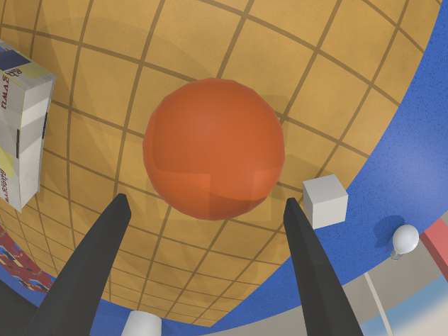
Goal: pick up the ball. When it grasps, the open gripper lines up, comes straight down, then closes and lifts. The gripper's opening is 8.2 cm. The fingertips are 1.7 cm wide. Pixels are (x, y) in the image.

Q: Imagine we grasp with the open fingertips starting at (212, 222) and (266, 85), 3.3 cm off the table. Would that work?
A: Yes
